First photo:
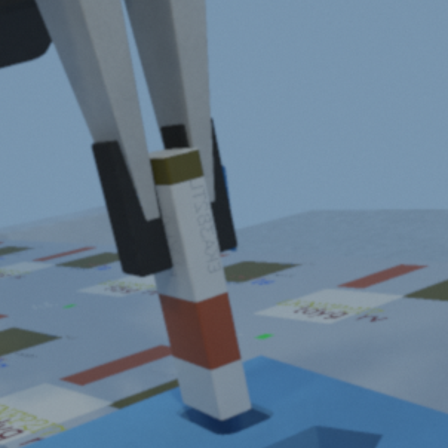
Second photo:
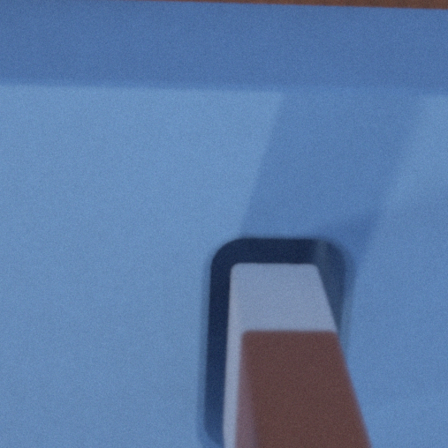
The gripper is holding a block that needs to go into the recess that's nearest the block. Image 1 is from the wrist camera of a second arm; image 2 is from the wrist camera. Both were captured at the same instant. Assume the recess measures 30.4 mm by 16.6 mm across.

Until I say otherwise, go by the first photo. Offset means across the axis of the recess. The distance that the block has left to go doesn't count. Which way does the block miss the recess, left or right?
left

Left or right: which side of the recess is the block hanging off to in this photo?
left

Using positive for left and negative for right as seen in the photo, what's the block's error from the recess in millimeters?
+1 mm

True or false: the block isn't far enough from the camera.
False

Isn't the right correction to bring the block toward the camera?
Yes

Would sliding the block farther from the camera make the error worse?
Yes
